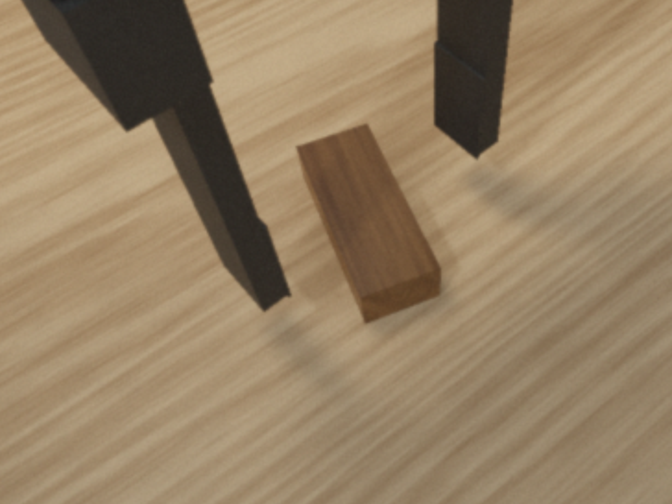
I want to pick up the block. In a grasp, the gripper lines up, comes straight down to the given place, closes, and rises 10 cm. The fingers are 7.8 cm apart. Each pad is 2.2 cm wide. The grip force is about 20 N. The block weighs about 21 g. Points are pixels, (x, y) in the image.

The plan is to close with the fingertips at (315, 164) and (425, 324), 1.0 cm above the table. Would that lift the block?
No.
